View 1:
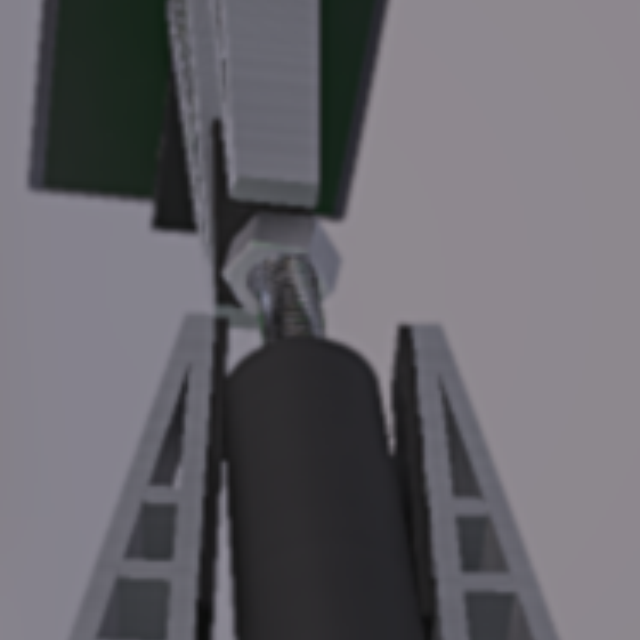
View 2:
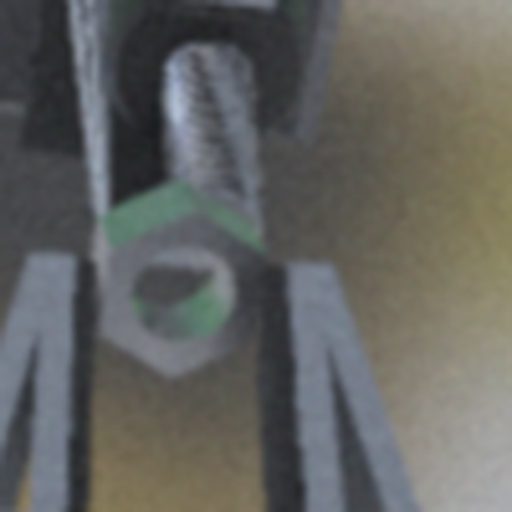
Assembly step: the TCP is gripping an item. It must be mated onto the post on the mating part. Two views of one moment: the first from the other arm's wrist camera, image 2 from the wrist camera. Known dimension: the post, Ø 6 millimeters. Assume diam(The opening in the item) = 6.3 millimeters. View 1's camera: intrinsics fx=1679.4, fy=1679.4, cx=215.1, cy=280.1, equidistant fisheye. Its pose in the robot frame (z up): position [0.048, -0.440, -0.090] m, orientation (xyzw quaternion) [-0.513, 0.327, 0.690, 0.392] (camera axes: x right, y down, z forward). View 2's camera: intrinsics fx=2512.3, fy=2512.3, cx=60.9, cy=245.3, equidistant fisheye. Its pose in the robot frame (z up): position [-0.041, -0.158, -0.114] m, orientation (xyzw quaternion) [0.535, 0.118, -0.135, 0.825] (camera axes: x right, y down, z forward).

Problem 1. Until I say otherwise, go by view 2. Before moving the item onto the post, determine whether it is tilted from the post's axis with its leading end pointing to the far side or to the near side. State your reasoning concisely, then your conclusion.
If it were straight, the item would be seen about 38° from end-on
It's seen about 26° from end-on
Its rear end leans 38 - 26 = 12° to the near side, so its leading end points to the far side
Final answer: Far side
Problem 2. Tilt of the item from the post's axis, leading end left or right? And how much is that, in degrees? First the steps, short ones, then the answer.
Leading end at (168, 259)
10 mm back along its center line: (197, 330)
If it were straight, that would be at (170, 365)
The difference has a component of 28.6 px right
At about 17.18 px/mm, that's 28.6 / 17.18 = 1.7 mm
Its rear end leans asin(1.7 / 10) = 10° that way, so its leading end points left
Final answer: Left, 10°
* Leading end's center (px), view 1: (277, 284)
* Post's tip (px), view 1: (286, 277)
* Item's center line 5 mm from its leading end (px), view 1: (287, 251)
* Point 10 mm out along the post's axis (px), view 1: (279, 219)
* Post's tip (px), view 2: (213, 230)
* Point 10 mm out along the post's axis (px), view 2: (217, 333)
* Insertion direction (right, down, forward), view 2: [0.03, -0.61, 0.79]
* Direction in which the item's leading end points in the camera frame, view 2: [-0.13, -0.41, 0.90]
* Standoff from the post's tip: 2.7 mm
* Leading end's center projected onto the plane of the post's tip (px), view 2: (168, 232)
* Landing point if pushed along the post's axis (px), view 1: (279, 301)
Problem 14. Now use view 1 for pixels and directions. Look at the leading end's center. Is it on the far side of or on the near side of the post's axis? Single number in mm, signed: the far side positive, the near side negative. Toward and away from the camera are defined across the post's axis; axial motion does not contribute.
2.7
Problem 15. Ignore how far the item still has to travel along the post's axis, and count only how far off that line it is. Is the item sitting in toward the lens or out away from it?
out
